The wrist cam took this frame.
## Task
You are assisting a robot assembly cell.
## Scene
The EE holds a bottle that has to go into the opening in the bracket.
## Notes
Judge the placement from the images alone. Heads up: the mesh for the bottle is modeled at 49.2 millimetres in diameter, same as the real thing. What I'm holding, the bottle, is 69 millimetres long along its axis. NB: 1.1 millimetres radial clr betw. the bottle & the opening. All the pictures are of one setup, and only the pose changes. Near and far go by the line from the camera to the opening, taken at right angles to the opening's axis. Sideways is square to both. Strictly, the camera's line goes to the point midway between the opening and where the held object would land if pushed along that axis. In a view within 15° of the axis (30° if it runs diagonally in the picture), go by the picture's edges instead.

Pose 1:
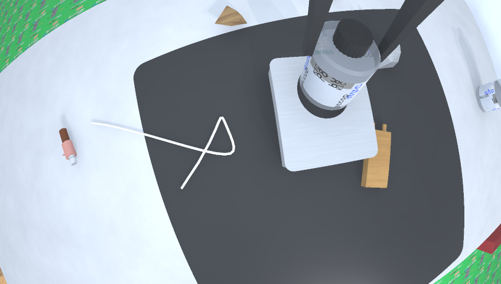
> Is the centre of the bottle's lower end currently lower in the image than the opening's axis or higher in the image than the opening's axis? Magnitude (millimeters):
2.7 mm higher
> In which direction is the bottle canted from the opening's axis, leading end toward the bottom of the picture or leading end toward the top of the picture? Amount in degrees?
12° down
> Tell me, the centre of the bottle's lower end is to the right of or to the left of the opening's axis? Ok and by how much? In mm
0.0 mm
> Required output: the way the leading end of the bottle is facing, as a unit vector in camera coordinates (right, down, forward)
[0.02, 0.27, 0.96]

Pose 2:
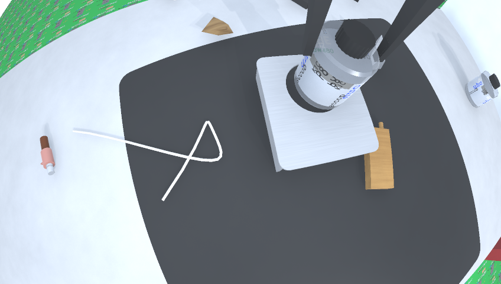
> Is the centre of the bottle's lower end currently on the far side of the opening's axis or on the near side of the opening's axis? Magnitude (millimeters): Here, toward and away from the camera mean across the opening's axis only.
3.5 mm to the far side
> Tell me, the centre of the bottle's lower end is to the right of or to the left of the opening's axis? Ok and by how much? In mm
3.7 mm right
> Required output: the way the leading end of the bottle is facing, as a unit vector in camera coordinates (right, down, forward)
[-0.10, 0.26, 0.96]

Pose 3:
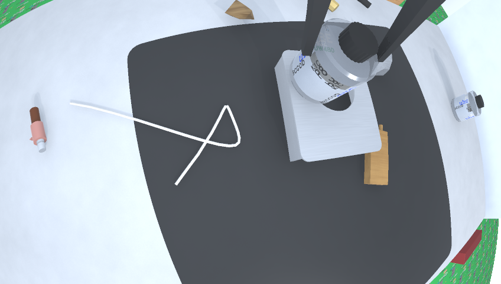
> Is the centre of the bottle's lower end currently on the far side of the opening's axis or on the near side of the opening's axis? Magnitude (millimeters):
15.6 mm to the near side
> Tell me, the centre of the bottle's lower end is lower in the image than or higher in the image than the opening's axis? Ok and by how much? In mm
15.9 mm higher
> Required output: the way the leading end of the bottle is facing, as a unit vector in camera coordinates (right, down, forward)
[-0.21, 0.12, 0.97]

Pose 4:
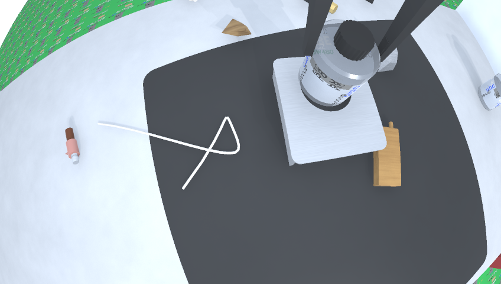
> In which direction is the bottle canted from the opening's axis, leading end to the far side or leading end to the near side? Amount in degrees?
4° to the far side
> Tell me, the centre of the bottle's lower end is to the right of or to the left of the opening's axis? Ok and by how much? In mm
4.2 mm left
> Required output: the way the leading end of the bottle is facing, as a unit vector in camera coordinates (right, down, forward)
[0.00, 0.16, 0.99]

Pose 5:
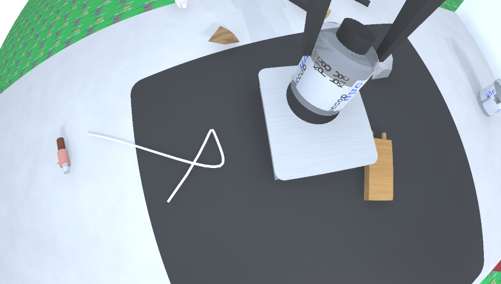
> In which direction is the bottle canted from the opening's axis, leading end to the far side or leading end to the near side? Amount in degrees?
16° to the near side
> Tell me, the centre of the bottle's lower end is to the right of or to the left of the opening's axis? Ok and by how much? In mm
0.3 mm left
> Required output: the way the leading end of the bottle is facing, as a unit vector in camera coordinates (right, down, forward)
[-0.20, 0.43, 0.88]

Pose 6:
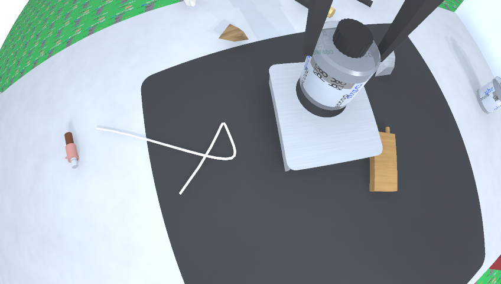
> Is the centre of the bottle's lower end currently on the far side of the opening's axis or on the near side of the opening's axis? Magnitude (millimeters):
0.0 mm
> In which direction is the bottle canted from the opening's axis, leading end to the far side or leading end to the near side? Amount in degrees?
0°
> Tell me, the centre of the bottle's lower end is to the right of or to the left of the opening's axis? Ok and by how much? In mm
0.0 mm
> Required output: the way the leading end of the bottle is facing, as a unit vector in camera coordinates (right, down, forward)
[0.02, 0.27, 0.96]
